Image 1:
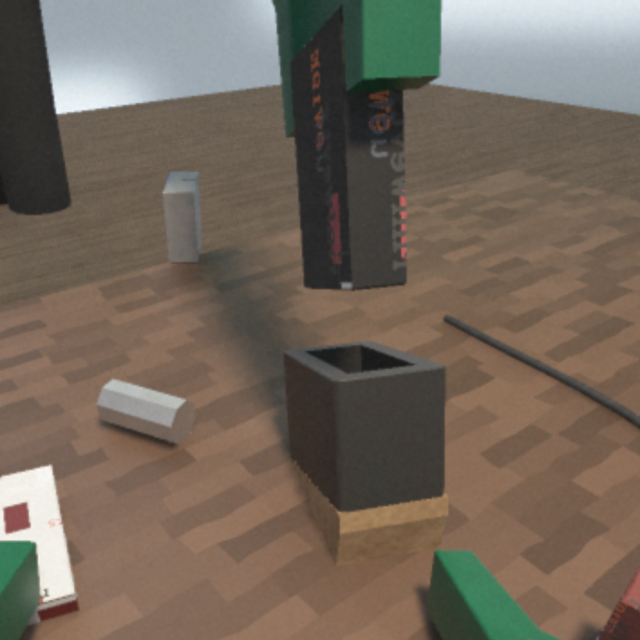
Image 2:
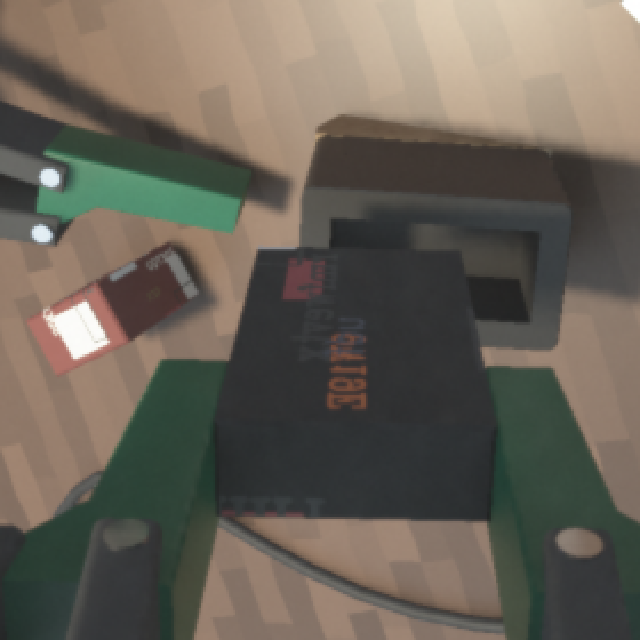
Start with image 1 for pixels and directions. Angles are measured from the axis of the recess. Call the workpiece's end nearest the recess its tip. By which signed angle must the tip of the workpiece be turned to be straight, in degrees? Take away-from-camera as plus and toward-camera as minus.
+1.6°
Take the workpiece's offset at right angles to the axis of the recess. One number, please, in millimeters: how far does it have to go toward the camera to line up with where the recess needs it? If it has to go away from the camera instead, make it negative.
-14.9 mm
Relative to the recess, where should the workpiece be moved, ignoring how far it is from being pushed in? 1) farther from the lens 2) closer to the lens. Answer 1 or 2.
1
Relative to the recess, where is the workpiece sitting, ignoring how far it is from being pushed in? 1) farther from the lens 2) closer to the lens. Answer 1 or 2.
2
